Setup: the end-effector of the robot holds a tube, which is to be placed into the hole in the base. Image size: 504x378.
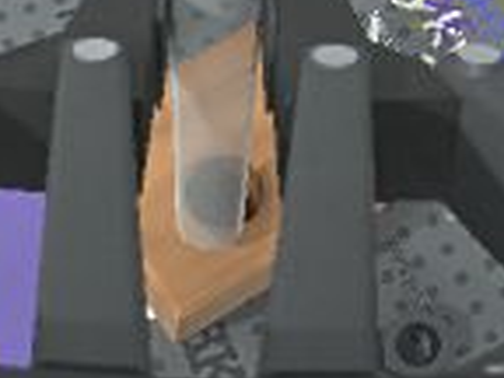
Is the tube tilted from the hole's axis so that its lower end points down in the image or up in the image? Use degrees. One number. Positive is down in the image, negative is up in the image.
12

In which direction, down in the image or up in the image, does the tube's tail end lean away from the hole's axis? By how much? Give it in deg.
up, 12°

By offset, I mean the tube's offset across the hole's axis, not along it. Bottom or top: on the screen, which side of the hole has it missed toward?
bottom
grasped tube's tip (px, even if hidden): [209, 224]
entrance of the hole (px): [225, 189]
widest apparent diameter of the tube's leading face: 60 px
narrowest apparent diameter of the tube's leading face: 52 px
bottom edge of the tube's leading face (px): [210, 250]
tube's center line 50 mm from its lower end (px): [214, 79]
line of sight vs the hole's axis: 16°
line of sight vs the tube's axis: 26°

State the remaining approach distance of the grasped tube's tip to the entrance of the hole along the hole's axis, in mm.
Unclear from this far: roughly 0 to 19 mm. A closer look would help.
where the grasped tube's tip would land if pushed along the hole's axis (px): [208, 230]
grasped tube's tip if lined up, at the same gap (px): [227, 182]
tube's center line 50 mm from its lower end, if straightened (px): [225, 142]
